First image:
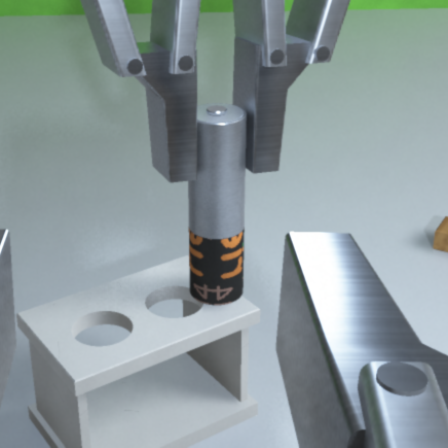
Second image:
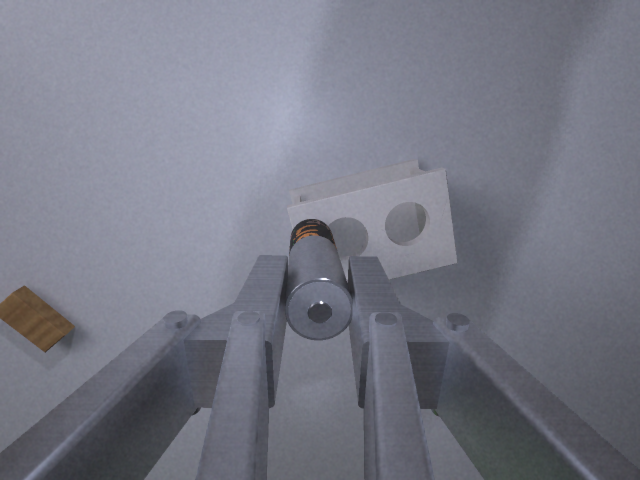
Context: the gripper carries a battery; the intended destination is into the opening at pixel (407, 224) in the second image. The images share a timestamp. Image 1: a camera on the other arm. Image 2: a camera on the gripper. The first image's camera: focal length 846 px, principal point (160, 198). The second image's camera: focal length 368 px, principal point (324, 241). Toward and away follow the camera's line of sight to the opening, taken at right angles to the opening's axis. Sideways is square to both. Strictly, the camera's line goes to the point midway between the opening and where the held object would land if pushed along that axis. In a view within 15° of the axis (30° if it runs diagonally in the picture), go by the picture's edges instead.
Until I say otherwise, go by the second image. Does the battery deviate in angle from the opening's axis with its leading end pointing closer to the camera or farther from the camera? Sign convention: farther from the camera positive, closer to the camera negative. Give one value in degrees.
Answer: 1
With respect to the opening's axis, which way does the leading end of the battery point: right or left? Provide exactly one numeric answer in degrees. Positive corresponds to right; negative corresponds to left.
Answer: 0
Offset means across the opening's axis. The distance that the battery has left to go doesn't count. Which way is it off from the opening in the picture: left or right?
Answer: Left
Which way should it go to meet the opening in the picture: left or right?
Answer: Right
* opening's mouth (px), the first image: (102, 328)
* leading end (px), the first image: (216, 291)
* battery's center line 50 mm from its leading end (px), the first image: (216, 157)
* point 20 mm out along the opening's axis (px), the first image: (98, 274)
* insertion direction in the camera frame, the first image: [0.03, 0.90, 0.44]
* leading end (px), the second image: (311, 239)
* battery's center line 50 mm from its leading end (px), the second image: (317, 287)
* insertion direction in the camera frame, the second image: [-0.06, -0.31, 0.95]
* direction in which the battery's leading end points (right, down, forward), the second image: [-0.06, -0.30, 0.95]
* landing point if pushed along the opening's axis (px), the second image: (311, 238)
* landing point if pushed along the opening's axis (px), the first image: (216, 294)
